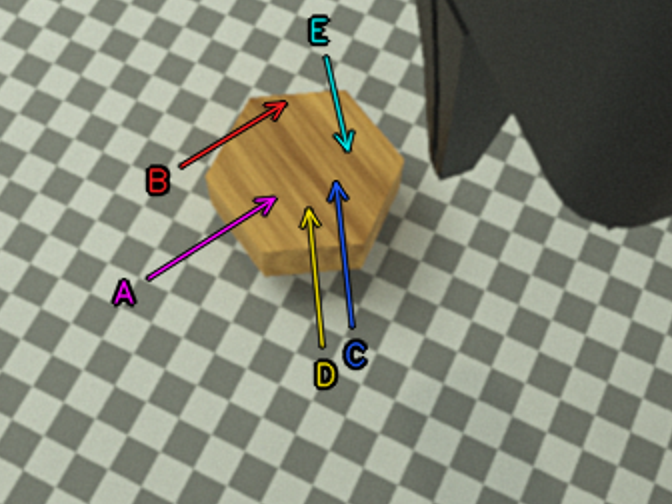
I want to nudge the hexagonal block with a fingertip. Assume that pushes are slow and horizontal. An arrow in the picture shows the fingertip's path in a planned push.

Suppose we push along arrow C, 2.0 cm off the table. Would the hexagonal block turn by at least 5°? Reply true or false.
true
